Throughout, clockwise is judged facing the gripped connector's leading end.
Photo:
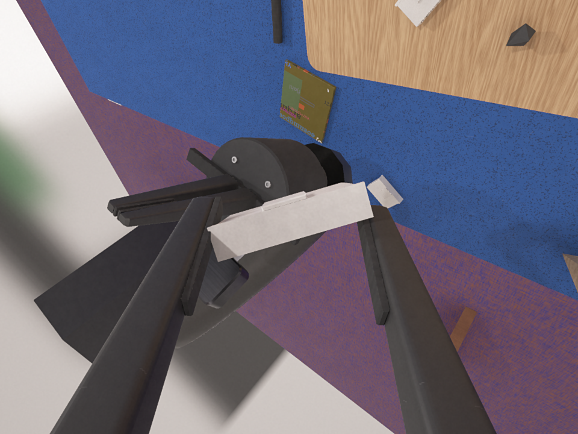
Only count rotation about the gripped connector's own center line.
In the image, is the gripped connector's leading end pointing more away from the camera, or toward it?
away
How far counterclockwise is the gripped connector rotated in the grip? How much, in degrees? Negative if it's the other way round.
-19
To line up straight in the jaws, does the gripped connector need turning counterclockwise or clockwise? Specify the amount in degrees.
19° counterclockwise
